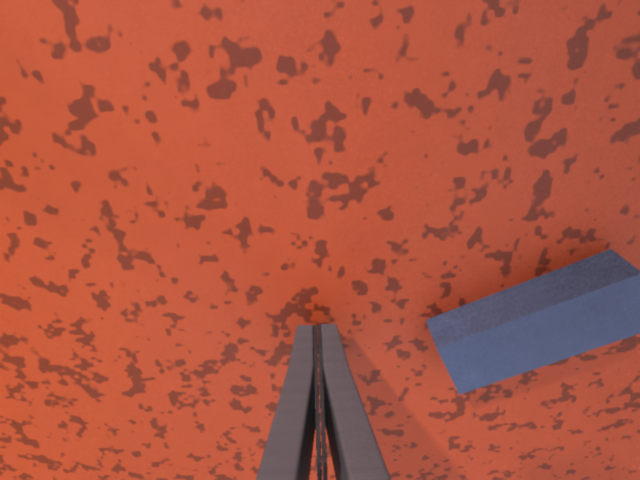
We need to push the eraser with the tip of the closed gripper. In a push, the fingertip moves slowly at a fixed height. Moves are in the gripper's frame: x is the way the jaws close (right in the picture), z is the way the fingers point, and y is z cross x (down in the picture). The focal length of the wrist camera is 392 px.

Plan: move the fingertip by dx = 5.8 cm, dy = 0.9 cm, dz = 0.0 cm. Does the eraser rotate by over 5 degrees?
Yes.

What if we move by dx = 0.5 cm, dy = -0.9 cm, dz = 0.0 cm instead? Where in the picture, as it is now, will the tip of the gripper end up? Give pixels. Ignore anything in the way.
[335, 330]
